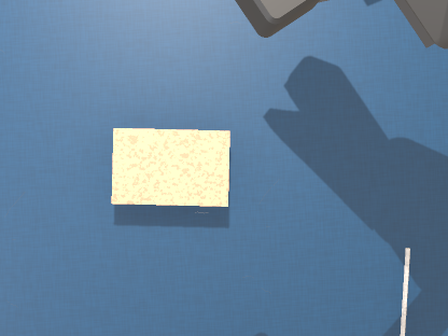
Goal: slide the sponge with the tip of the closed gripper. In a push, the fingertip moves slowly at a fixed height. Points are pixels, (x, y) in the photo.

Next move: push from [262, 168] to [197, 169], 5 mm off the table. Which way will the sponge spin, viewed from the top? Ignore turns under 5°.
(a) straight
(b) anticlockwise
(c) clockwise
a
